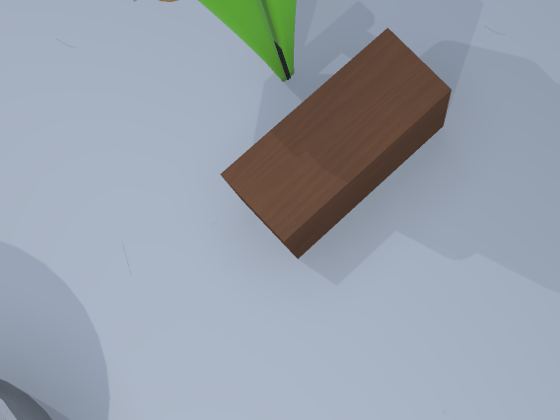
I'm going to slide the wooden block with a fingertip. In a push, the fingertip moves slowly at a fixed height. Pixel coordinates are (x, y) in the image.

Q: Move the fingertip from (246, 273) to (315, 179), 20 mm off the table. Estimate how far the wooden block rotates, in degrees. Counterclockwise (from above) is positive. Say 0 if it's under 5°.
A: 0
